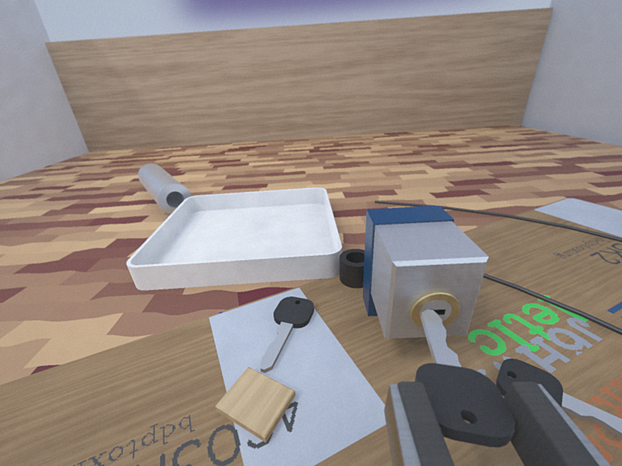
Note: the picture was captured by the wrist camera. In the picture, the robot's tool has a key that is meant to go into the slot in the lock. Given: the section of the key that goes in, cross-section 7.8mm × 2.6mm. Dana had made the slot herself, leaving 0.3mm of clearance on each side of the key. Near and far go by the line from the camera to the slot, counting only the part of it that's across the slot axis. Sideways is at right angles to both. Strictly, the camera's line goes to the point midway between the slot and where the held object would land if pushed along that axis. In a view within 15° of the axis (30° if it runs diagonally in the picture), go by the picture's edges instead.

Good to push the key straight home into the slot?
Not yet. Tilt the key's rear end 5.0 degrees to the right and 13.1 degrees further from the camera, pivoting on its leading end. Roll it 3.3 degrees anticlockwise, as seen from its rear end. Shift the key 2.2 mm to the right and 4.0 mm further from the camera. Then slide it straight in.
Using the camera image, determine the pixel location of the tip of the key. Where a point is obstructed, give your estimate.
[429, 312]
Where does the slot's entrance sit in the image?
[435, 312]
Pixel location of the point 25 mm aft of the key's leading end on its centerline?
[443, 352]
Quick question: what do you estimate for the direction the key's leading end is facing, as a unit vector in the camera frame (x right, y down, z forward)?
[0.19, -0.33, 0.92]
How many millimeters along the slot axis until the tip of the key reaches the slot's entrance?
2.5 mm
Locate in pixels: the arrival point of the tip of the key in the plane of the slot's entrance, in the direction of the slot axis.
[427, 308]
